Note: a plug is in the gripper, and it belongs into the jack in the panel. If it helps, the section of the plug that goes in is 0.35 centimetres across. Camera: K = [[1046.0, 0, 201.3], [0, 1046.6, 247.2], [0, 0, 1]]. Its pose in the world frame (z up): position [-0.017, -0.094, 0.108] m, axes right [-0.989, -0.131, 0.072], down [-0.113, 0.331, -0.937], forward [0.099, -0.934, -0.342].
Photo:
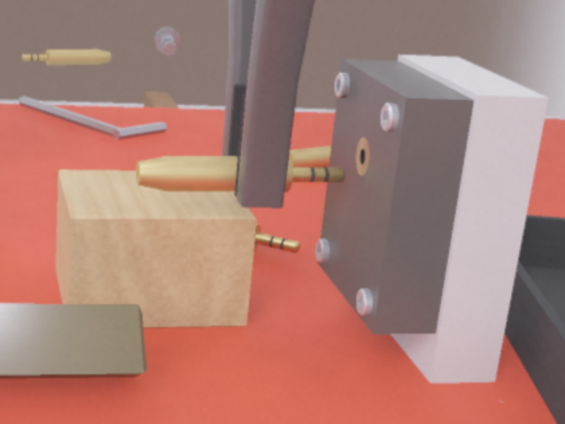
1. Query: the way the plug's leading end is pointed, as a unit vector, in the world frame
[-0.94, -0.35, 0.00]

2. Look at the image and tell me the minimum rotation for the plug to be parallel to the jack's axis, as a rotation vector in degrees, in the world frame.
[0, 0, -3]

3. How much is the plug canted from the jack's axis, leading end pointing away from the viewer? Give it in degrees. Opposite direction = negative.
2

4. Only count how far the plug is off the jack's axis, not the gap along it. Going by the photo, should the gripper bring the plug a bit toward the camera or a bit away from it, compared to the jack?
A bit toward the camera, 7.3 mm.

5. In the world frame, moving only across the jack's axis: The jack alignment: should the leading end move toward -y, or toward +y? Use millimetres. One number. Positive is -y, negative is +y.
-5.6
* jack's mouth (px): (362, 156)
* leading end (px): (343, 174)
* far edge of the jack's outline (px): (359, 156)
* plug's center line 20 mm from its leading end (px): (262, 174)
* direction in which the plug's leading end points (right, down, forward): [0.97, -0.01, 0.24]
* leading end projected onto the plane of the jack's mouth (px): (351, 175)
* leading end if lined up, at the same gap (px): (354, 156)
